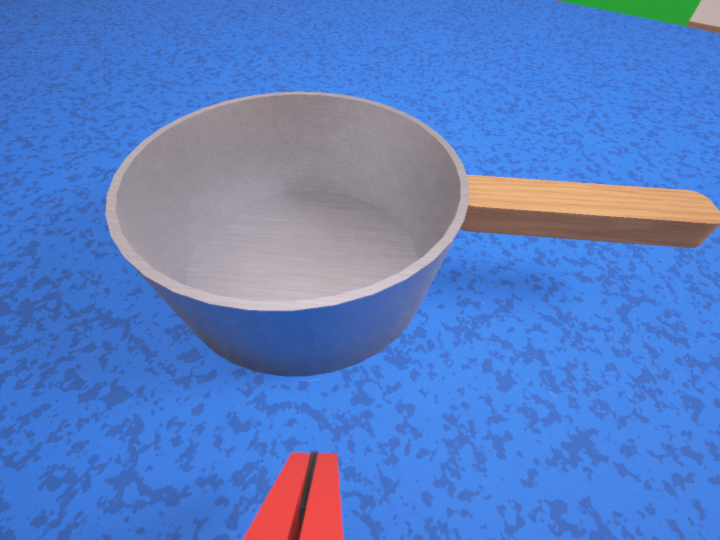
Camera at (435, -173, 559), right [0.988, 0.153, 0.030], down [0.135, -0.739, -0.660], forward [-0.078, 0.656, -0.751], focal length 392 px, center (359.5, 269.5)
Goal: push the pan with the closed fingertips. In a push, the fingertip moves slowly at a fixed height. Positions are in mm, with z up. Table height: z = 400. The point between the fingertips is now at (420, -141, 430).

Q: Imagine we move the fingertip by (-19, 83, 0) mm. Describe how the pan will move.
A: It slides along with almost no turn.

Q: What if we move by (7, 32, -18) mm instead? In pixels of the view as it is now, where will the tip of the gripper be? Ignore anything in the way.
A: (352, 392)

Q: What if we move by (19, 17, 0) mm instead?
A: (382, 417)

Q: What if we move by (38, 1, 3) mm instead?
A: (441, 481)

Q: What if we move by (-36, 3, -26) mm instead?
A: (226, 458)

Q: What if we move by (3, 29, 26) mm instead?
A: (340, 338)

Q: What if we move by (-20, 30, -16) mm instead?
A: (284, 384)
